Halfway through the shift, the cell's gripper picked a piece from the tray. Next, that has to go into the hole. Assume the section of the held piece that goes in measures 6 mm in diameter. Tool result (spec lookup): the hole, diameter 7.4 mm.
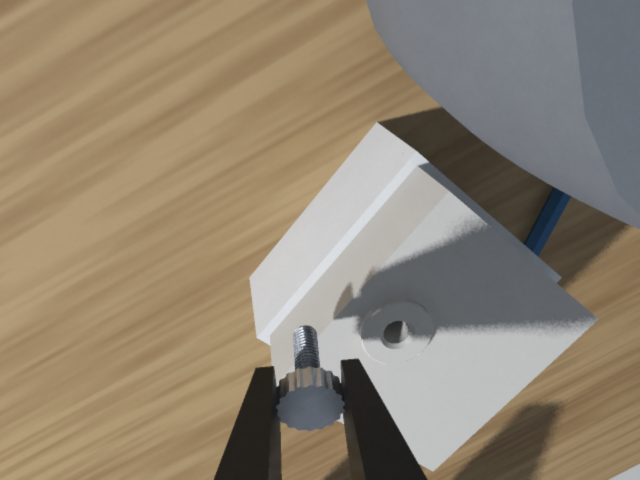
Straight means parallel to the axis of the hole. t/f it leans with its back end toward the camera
false

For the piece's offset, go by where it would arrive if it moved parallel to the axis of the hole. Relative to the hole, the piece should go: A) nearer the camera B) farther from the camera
B

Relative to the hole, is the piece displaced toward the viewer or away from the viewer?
Toward the viewer

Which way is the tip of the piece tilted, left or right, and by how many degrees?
Right, 6 degrees

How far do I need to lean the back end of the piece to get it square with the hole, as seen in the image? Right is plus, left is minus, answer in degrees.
6°

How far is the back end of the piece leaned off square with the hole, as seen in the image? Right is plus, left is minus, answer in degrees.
-6°

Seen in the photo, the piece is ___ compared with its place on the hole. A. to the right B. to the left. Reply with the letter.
B

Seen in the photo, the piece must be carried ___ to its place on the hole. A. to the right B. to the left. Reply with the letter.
A

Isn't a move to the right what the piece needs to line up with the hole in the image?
Yes
